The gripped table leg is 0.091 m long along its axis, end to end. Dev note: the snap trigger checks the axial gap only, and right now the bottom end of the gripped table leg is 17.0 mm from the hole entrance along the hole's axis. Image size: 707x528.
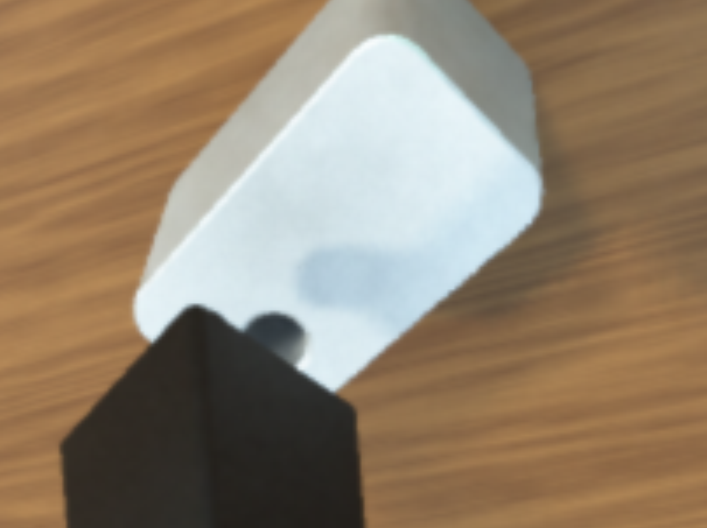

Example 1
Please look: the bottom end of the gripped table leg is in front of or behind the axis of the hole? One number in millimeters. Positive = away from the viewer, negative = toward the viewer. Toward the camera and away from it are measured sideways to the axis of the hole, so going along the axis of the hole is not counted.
-10
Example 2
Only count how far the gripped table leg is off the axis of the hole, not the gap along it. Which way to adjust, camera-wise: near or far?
Far.
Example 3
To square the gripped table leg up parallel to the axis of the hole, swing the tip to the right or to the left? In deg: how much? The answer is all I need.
right, 11.7°
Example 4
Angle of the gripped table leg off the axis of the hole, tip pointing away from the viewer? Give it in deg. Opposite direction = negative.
-4.7
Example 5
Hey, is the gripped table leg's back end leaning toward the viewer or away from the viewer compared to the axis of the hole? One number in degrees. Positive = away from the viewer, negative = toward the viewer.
+4.7
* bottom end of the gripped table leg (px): (197, 335)
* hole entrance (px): (273, 347)
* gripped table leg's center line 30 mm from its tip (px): (209, 480)
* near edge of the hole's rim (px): (280, 317)
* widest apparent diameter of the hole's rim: 66 px
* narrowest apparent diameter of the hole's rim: 59 px
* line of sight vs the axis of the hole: 31.0°
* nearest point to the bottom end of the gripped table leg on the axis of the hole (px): (262, 408)
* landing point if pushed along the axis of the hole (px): (213, 276)
